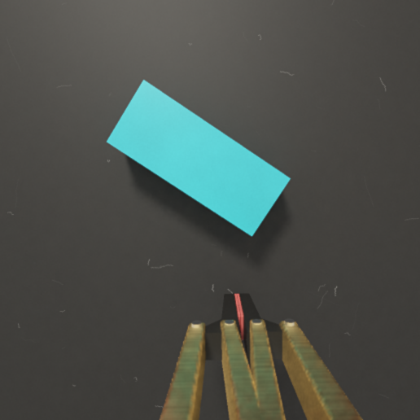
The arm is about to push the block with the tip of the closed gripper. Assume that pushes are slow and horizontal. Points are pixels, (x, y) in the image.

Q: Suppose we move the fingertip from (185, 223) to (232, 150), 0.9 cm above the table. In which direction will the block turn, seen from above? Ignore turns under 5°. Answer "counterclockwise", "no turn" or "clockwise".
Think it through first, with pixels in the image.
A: In the image, it goes mostly up.
The center of mass is at (201, 163).
The push's line passes right of the center of mass.
Pushing up, right of the center of mass, turns it counterclockwise.
Answer: counterclockwise
